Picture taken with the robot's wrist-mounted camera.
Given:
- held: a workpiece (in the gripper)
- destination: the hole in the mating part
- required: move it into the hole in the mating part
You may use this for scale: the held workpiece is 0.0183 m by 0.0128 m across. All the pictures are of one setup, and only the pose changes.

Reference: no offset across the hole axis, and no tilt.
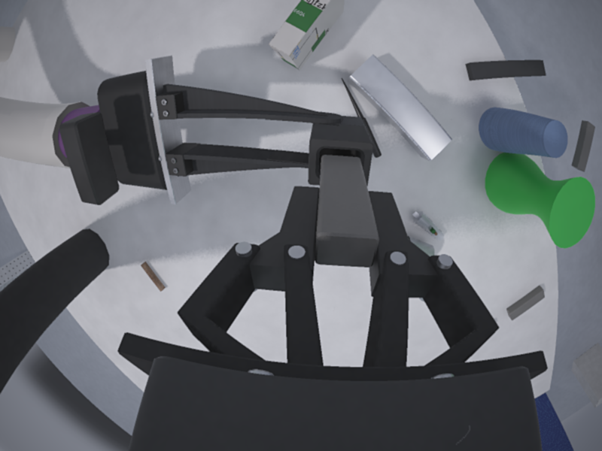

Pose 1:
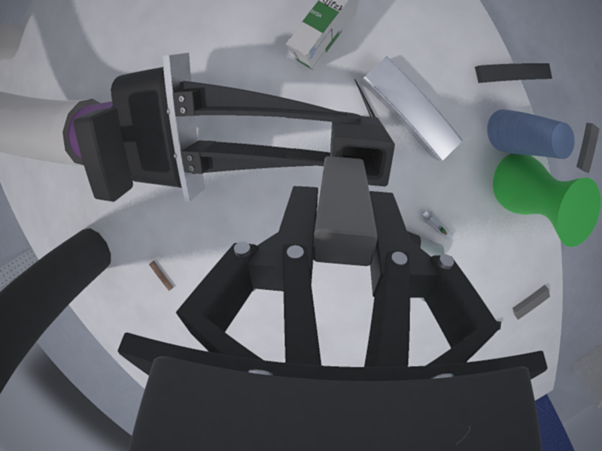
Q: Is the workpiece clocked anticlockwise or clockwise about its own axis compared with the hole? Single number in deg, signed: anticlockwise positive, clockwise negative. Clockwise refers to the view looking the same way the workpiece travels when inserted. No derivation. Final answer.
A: 0

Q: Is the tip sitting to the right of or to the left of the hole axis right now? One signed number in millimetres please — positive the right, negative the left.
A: -9.7
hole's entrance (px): (362, 162)
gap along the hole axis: 7.3 mm
